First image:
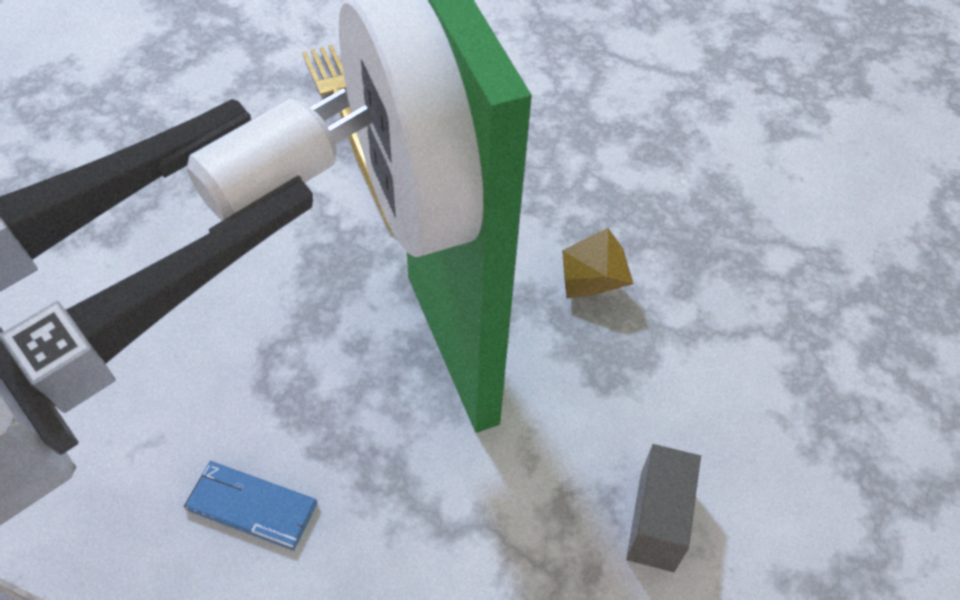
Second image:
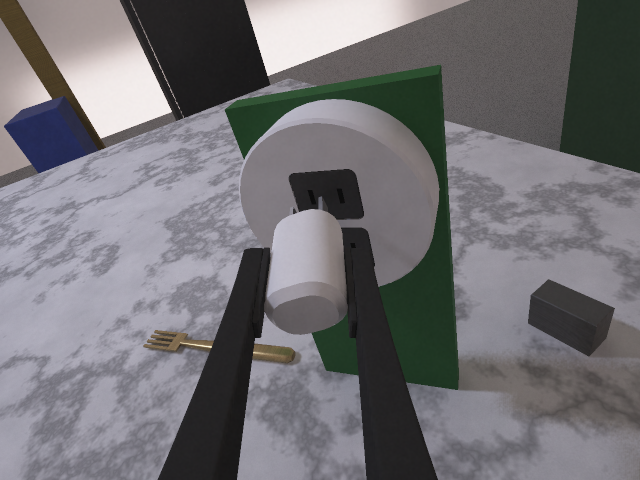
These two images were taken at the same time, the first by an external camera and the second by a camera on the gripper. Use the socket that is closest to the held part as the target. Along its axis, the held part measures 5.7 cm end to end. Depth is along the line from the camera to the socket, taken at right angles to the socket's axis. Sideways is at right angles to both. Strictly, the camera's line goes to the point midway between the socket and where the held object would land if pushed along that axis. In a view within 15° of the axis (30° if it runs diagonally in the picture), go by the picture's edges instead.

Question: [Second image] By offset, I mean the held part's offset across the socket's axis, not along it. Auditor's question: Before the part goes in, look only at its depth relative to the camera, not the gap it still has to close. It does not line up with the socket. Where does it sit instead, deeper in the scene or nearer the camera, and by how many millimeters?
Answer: Deeper in the scene, 6.2 mm
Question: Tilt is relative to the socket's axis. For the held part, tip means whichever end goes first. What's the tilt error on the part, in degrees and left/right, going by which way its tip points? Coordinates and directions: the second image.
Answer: 16° left
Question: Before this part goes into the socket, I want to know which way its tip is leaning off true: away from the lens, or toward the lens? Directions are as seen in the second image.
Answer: Away from the lens
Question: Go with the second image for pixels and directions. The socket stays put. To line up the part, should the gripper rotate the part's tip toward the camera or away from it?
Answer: Rotate the tip 9° toward the camera.
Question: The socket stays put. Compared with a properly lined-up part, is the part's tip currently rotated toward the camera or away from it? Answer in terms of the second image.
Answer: The tip is rotated 9° away from the camera.
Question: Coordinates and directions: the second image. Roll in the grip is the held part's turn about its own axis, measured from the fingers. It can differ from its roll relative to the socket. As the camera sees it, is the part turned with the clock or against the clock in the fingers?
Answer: against
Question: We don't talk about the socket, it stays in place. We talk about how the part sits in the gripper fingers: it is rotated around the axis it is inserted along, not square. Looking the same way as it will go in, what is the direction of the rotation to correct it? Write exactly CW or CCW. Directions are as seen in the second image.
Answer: CW
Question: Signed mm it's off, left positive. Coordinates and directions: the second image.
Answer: 3.8 mm
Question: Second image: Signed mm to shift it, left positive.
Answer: -3.8 mm
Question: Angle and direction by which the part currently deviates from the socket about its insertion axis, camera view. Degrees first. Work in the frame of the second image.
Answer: 8° counterclockwise
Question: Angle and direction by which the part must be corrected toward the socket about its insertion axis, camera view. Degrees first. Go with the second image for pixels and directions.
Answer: 8° clockwise
